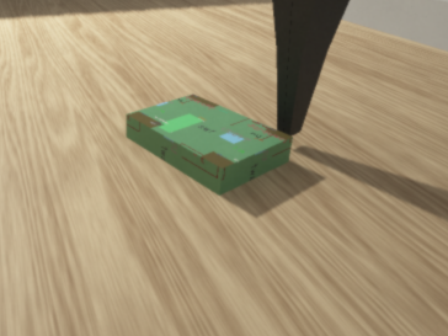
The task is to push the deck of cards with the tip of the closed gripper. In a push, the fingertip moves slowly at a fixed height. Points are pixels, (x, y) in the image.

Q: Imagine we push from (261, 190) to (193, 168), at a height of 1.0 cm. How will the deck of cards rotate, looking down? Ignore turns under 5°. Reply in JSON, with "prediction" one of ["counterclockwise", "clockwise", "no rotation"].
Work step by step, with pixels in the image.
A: In the image, it goes mostly left.
The center of mass is at (204, 137).
The push's line passes below the center of mass.
Pushing left, below the center of mass, turns it clockwise.
Answer: {"prediction": "clockwise"}
